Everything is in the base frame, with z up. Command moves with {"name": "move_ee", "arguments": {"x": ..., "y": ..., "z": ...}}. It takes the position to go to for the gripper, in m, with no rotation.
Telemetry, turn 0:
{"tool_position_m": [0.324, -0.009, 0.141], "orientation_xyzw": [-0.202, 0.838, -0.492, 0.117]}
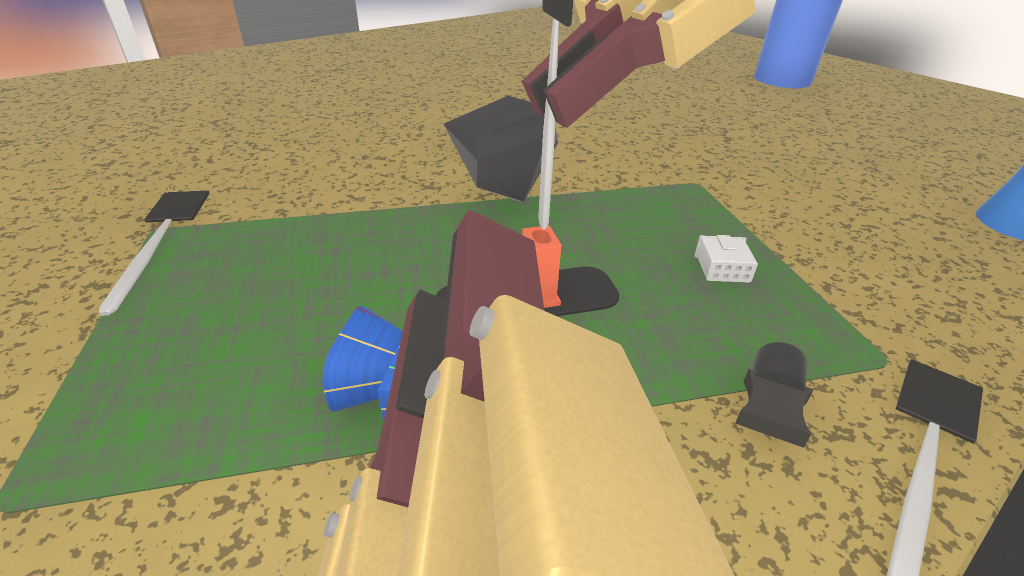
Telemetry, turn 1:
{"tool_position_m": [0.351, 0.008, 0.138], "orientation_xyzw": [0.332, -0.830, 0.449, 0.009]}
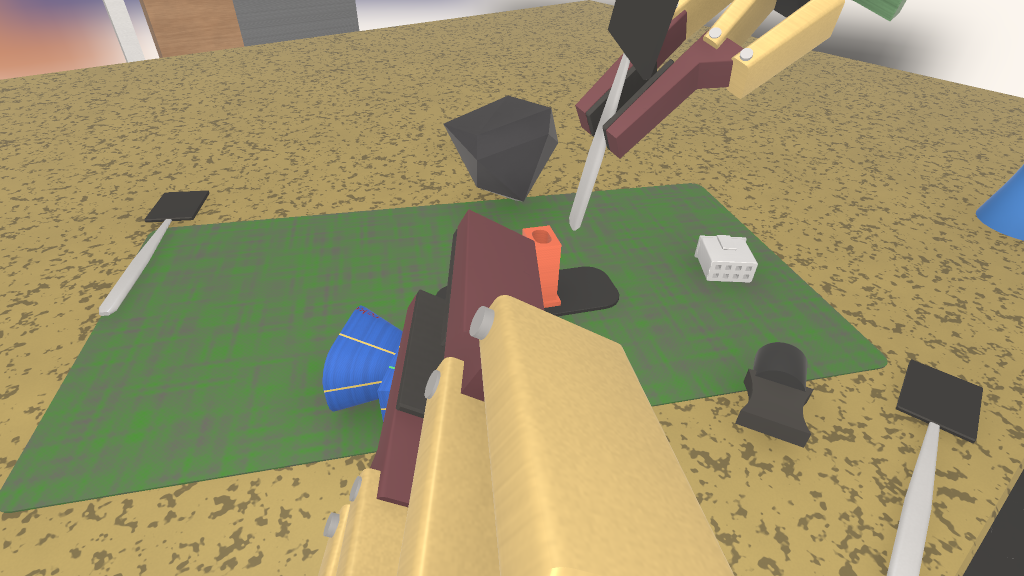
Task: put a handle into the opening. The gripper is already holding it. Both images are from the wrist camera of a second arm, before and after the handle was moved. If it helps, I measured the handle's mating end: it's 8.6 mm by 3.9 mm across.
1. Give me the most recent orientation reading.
[0.332, -0.830, 0.449, 0.009]
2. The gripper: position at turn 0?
[0.324, -0.009, 0.141]
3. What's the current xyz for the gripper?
[0.351, 0.008, 0.138]
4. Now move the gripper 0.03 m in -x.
{"name": "move_ee", "arguments": {"x": 0.321, "y": 0.008, "z": 0.138}}
